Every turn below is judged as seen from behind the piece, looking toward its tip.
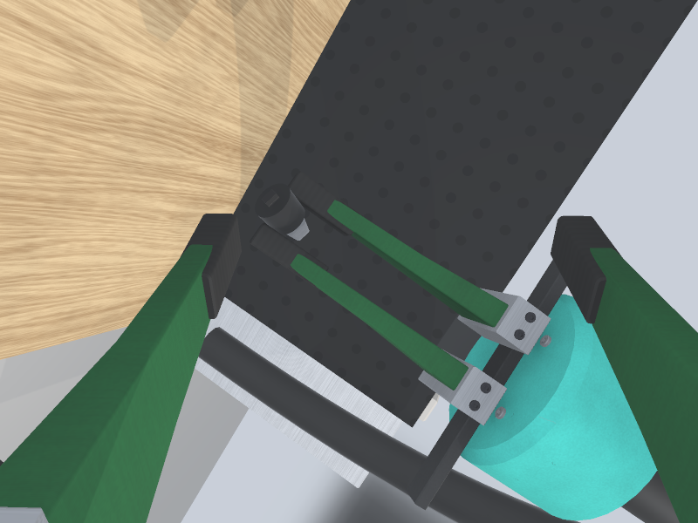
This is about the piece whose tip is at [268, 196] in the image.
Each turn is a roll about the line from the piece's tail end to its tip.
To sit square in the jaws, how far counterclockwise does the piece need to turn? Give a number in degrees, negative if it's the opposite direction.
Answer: -13
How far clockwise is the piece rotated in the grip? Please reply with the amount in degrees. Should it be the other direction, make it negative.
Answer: -13
